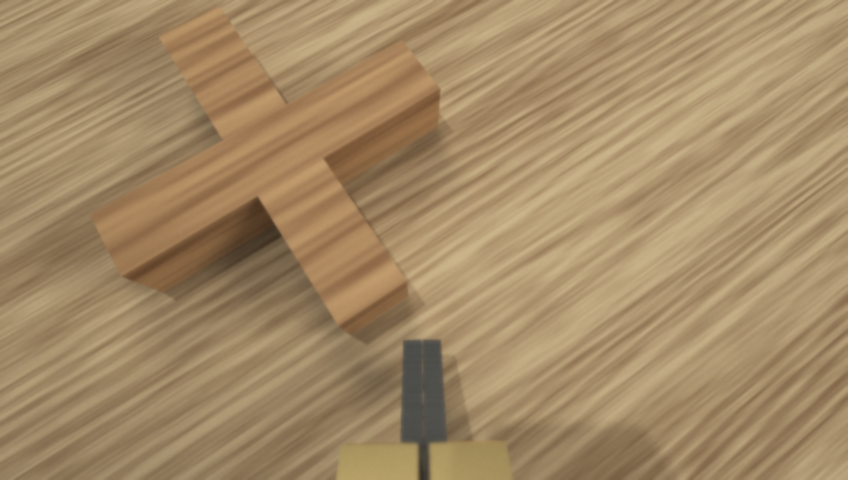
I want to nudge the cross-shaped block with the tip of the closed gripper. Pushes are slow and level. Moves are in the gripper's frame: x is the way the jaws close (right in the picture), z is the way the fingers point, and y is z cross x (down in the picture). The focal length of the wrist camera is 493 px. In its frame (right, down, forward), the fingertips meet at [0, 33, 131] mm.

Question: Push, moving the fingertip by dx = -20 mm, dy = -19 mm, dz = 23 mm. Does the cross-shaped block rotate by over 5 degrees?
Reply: No.

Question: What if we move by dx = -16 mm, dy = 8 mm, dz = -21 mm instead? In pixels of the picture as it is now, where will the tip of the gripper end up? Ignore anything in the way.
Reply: [356, 456]

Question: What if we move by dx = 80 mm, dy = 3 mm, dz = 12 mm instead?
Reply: [698, 334]
